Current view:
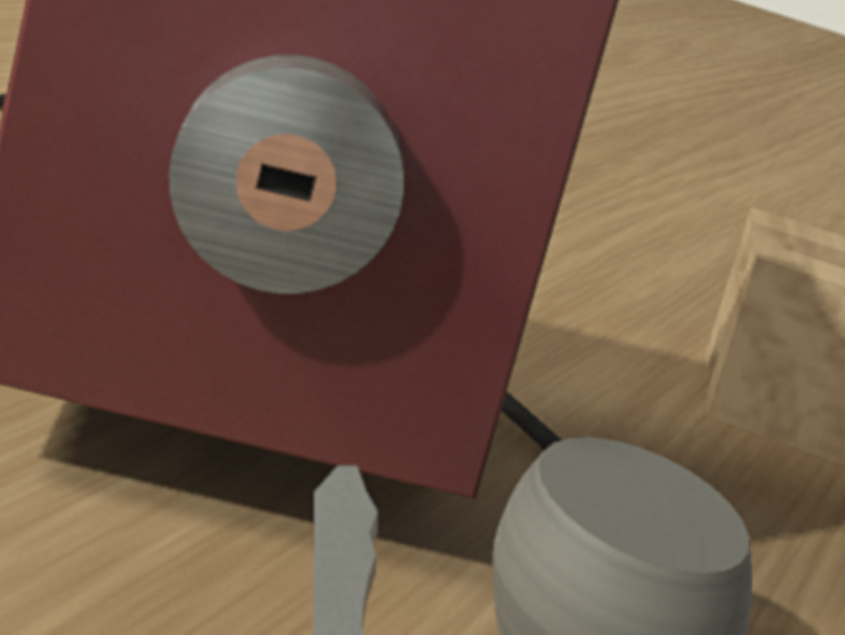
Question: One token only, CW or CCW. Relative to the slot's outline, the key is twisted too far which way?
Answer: CCW
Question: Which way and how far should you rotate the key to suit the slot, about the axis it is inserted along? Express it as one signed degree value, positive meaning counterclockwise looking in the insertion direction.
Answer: -15°
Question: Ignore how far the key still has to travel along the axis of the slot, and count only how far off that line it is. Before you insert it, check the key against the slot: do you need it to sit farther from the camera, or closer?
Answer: Closer
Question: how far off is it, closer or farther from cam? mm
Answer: farther, 18 mm
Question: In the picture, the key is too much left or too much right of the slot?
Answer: Too much right
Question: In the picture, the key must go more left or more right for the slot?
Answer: More left
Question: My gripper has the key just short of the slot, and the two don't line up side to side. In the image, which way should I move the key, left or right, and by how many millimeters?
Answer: Left, 9 mm
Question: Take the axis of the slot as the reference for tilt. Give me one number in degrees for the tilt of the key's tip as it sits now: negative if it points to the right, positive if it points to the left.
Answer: +3°
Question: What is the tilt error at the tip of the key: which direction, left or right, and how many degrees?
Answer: Left, 3°
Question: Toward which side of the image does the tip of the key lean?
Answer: Left
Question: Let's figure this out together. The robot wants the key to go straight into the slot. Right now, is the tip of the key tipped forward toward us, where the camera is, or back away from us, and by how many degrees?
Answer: Forward toward us, 17 degrees.
